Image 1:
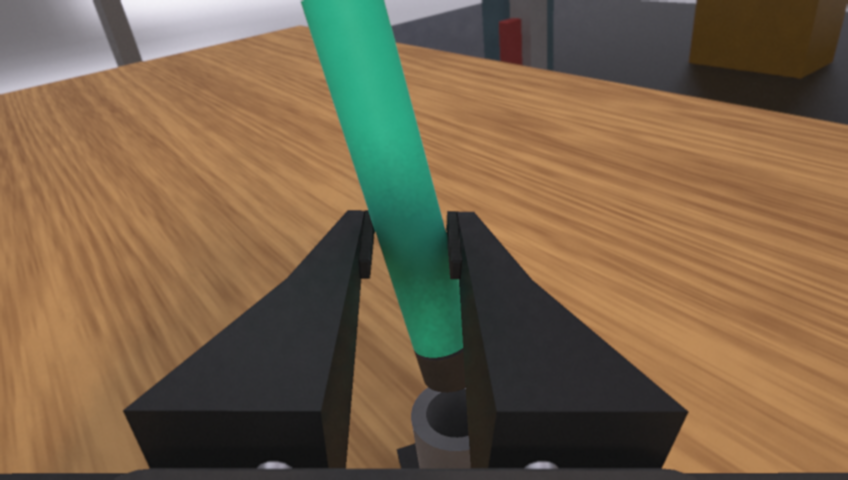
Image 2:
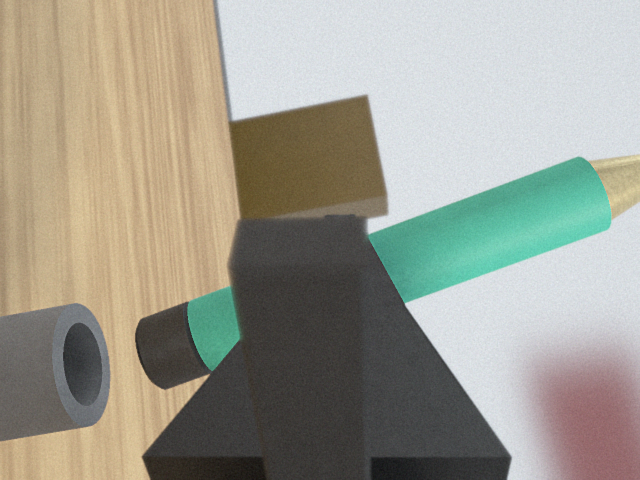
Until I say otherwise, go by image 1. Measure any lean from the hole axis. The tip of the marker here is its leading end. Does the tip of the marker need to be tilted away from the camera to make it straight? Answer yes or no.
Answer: yes
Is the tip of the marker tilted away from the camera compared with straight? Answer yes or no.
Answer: no
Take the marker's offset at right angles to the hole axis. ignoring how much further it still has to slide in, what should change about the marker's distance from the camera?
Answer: make it farther
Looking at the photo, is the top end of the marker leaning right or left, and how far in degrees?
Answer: Left, 8°
